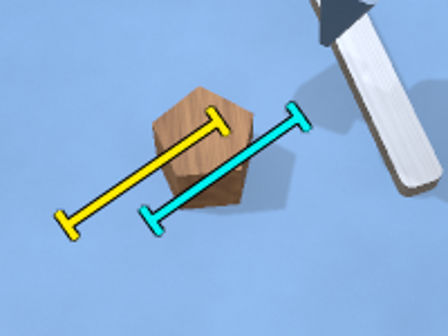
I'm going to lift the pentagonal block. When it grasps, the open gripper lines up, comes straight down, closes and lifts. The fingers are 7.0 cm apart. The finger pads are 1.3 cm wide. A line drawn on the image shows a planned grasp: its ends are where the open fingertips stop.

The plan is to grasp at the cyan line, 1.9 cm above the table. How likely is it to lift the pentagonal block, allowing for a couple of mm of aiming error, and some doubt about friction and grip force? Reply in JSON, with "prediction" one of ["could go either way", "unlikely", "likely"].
{"prediction": "likely"}
